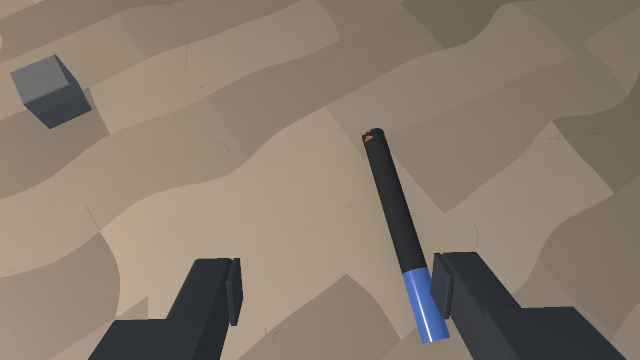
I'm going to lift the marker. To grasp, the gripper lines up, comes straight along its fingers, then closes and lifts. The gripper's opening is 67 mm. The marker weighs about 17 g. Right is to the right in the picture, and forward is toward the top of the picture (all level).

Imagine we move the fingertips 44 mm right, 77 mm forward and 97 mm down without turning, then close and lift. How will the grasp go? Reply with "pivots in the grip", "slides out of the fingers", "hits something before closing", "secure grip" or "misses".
secure grip
